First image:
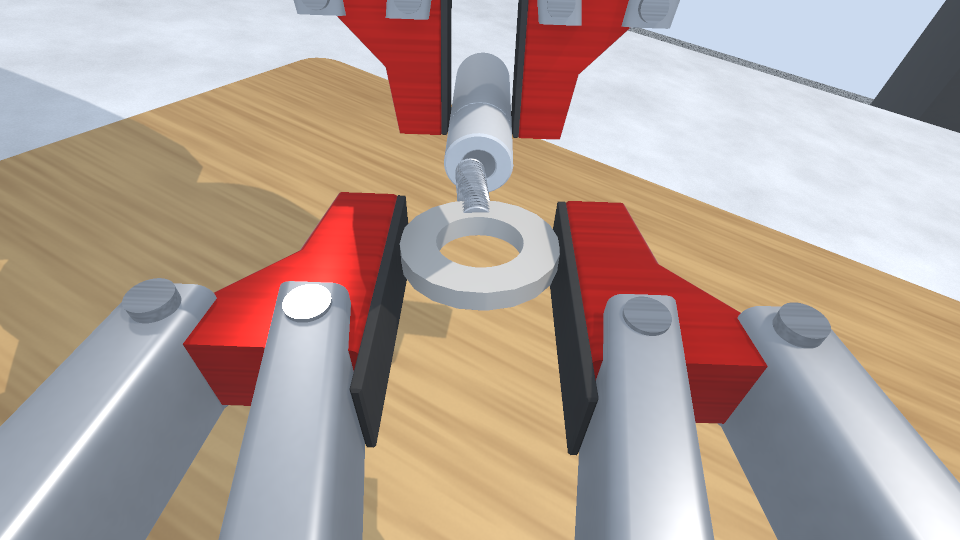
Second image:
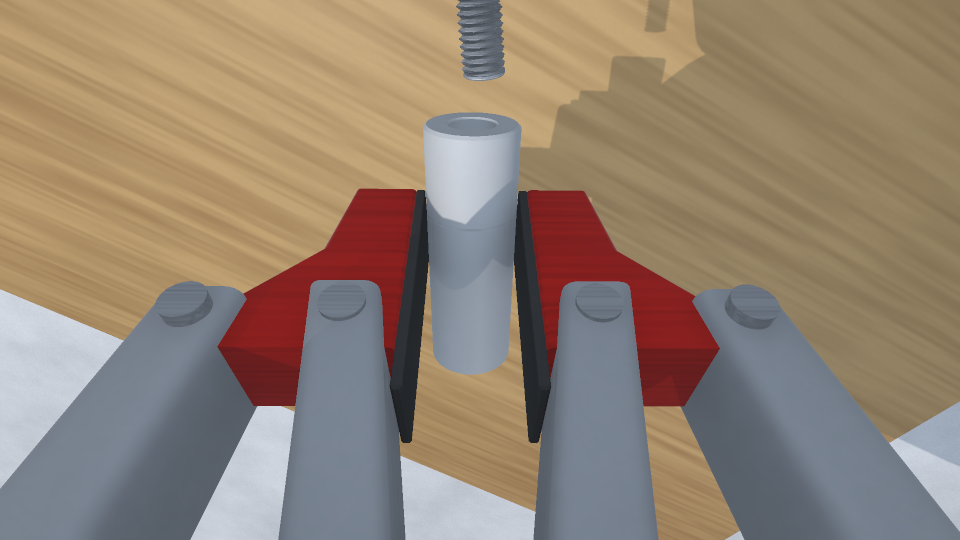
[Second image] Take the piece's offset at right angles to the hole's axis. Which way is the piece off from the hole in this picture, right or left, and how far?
Right, 1.3 mm
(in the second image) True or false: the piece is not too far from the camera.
True
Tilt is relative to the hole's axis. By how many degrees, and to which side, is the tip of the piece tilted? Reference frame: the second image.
5° to the right
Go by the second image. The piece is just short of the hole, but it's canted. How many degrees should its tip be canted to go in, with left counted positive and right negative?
+5°
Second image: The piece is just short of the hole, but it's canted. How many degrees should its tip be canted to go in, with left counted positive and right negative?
+5°
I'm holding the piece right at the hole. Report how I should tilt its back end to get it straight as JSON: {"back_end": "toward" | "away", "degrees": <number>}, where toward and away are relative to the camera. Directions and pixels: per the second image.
{"back_end": "away", "degrees": 6}
